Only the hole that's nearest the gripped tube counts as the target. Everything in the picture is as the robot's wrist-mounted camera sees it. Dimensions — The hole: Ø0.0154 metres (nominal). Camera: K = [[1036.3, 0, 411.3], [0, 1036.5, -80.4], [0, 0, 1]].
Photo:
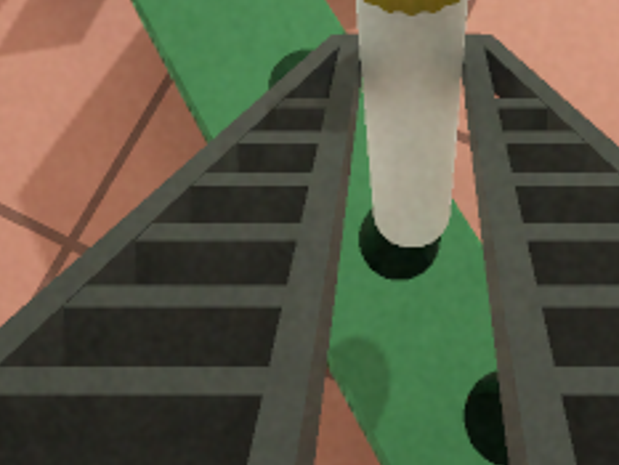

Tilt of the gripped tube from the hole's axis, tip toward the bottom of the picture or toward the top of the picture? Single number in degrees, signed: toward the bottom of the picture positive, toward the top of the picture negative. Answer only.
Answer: 6

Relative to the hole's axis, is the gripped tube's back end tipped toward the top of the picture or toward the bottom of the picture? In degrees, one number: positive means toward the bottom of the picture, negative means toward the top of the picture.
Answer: -6

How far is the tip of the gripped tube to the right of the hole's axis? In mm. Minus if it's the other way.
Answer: 2.0

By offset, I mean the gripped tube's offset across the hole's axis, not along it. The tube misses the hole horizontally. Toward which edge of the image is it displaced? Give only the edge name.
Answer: right

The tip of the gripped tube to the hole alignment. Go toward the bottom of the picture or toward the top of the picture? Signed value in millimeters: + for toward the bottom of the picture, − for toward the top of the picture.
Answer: -0.1

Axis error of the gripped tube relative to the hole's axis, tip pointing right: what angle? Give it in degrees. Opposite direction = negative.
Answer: 1
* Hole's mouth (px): [399, 238]
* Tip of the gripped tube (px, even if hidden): [411, 211]
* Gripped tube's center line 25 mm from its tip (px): [411, 152]
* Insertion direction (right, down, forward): [-0.02, 0.50, 0.87]
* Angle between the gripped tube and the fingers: 48 degrees
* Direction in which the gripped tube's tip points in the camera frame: [0.00, 0.59, 0.81]

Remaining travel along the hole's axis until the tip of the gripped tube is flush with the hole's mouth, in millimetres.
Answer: Unclear when looking along the axis: about 5 to 26 mm. A side view would settle it.
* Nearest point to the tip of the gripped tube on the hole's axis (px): [400, 211]
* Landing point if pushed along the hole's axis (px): [410, 238]
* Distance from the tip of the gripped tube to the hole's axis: 2.0 mm
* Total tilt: 6 degrees
